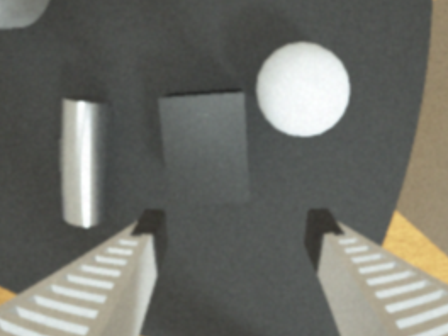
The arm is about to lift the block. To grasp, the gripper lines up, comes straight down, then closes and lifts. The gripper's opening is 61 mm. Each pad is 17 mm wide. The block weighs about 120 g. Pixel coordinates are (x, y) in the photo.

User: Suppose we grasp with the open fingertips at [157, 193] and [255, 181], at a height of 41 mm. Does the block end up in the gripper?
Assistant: No.
